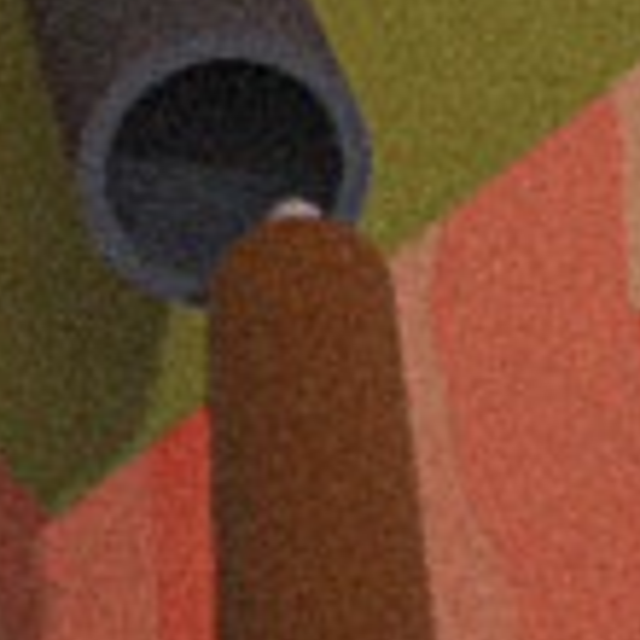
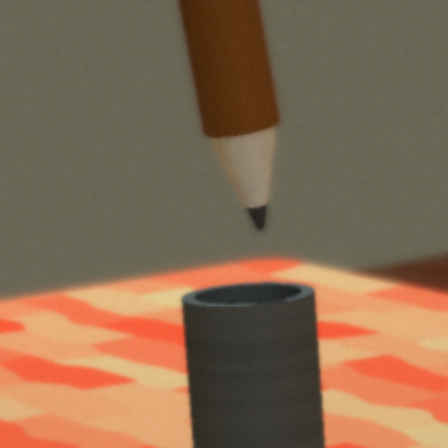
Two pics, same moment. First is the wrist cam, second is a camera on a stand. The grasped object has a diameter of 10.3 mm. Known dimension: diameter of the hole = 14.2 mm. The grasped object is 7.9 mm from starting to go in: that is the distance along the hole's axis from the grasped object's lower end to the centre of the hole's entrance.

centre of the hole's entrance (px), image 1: (224, 171)
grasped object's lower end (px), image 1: (293, 202)
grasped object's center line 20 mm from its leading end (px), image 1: (304, 351)
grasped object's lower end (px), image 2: (261, 230)
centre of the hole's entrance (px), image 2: (248, 293)
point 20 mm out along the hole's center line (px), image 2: (237, 140)
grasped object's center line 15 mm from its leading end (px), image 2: (240, 117)
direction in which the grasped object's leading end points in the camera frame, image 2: [0.16, 0.93, 0.34]
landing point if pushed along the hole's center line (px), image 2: (265, 290)
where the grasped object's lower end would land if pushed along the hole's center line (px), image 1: (272, 151)
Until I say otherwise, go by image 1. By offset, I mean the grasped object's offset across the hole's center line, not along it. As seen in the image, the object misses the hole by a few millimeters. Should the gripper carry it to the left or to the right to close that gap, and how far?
To the left, 3.0 mm
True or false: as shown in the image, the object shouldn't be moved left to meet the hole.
False
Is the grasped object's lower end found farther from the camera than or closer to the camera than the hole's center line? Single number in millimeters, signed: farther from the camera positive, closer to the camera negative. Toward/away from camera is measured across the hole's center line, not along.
-0.1
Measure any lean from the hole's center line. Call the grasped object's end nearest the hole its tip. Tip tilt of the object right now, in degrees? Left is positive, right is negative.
-6.9°
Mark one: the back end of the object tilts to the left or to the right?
left
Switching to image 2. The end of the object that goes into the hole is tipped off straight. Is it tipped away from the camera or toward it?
away
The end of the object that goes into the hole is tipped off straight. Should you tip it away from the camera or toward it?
toward
